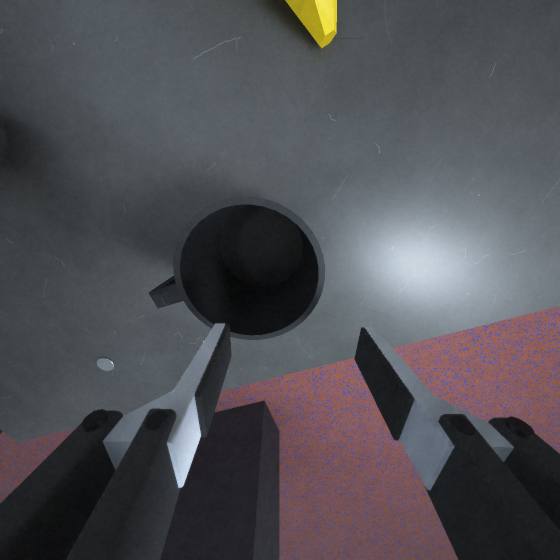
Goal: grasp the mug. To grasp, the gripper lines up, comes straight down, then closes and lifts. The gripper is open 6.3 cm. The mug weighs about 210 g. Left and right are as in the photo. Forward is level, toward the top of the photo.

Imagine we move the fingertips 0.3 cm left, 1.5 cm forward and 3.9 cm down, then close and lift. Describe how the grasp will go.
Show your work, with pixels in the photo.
Open fingertips: (236, 283) and (333, 286)
Their height above the table: 6.1 cm
Way in: clear.
The fingers overlap it by 1.9 cm from their tips.
Width at the pads: 0.9 cm
Once gripped, the pads press on it about 5° from head-on.
Weight: about 210 g
Center of mass: (250, 258), 4.3 cm horizontally from the middle of where it's gripped
The pads can hold that.
Answer: It's held firmly, and lifts cleanly.
